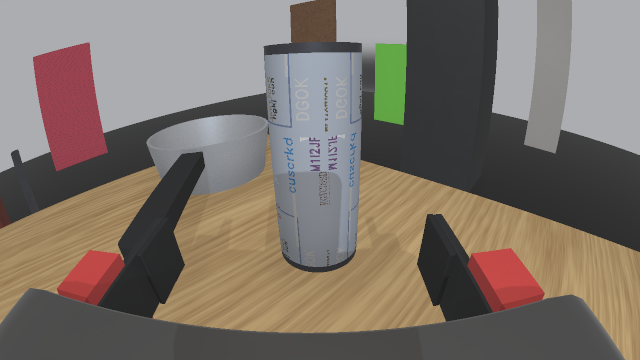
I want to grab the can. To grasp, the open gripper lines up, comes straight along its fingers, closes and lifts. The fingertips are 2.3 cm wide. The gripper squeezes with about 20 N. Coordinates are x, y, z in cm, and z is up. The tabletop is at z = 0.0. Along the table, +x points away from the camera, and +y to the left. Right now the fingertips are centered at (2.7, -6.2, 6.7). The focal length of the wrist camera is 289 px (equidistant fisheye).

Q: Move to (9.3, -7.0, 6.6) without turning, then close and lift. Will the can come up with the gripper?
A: No.
